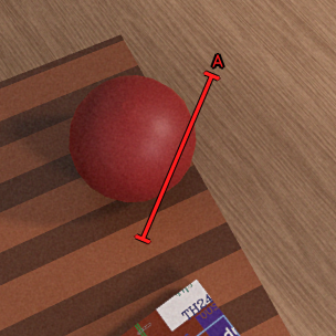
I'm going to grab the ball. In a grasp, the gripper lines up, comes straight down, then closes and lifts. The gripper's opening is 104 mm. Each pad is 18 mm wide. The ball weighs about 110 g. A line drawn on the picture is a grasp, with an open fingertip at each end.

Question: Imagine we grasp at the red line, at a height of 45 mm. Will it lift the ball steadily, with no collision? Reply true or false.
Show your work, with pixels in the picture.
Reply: Open fingertips: [142, 239] and [211, 75]
Way in: clear.
The fingers overlap it by 18 mm from their tips.
They meet a corner or a slope.
That's too steep for friction to hold.
Answer: false
